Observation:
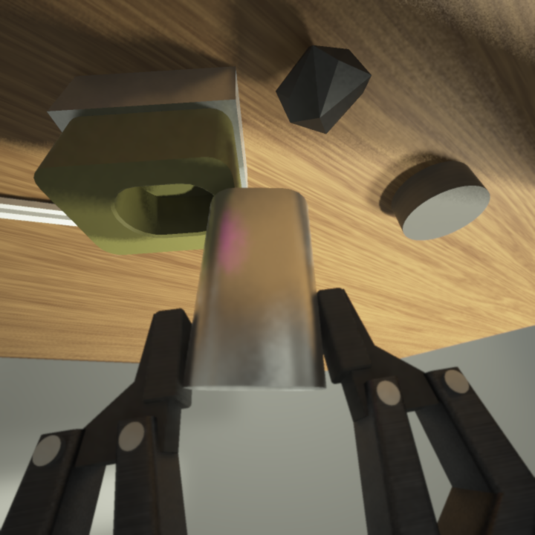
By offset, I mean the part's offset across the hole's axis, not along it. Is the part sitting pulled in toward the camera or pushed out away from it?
Pulled in toward the camera, 11.8 mm.
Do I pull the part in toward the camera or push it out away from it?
Push it out away from the camera, 11.8 mm.
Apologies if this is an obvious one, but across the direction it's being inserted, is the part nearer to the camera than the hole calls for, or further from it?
nearer
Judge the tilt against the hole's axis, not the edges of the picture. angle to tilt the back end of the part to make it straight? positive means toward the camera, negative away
+4.1°
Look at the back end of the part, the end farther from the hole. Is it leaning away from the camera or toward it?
Away
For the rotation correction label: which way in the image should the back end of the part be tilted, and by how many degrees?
Right, 3.4°
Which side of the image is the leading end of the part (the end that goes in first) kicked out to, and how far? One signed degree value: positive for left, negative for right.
-3.4°
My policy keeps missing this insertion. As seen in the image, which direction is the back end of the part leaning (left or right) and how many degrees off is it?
Left, 3.4 degrees
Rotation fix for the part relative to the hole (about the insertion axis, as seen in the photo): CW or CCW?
CCW
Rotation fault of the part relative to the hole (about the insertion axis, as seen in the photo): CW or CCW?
CW
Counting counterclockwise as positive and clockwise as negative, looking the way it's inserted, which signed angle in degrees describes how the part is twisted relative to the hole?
-1.8°
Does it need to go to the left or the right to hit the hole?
left
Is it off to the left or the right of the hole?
right
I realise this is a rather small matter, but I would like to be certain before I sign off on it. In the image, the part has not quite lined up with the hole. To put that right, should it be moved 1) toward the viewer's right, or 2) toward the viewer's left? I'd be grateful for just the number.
2
